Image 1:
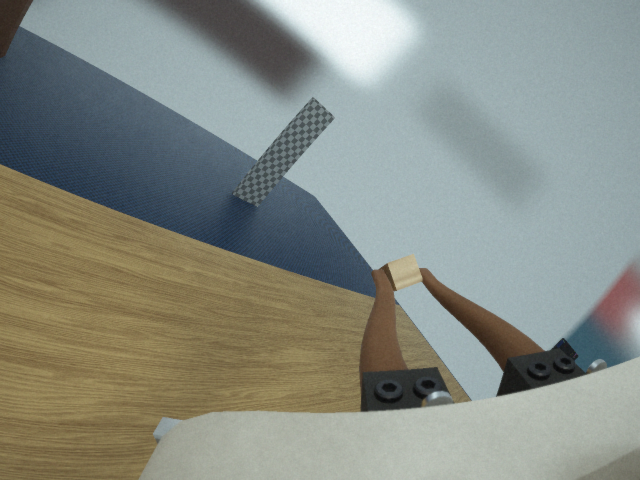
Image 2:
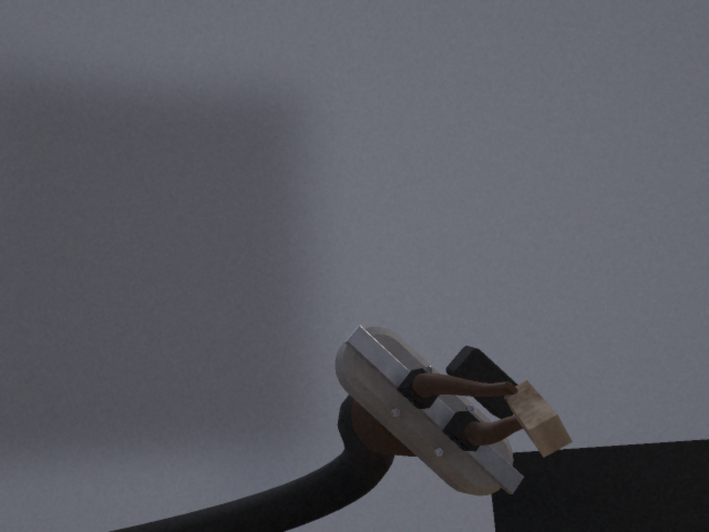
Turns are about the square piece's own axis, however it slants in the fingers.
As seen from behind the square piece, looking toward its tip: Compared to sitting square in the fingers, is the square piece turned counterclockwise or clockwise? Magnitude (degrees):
counterclockwise, 17°
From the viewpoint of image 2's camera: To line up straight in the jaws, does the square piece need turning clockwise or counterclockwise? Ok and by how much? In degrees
counterclockwise, 17°
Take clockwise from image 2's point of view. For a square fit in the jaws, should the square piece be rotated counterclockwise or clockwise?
counterclockwise
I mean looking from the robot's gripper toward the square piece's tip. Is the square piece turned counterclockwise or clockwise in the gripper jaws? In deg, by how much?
counterclockwise, 17°
